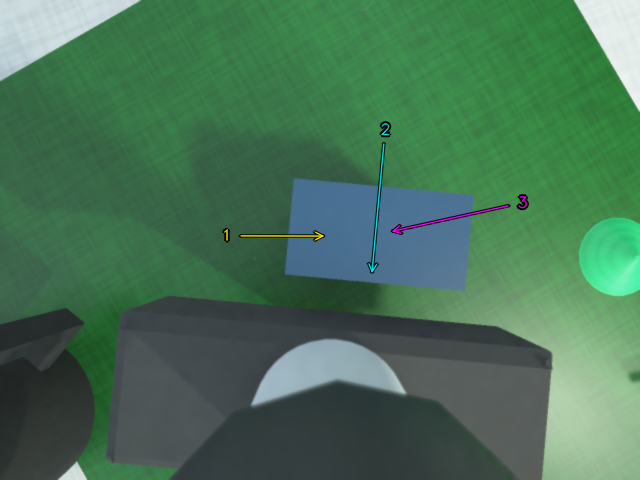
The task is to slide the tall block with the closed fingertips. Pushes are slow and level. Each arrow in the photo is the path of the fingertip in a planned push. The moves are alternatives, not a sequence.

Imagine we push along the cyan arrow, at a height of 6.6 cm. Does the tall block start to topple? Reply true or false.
true

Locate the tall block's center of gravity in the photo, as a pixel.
(366, 236)

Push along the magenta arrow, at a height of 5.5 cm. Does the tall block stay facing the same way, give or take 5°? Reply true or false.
true
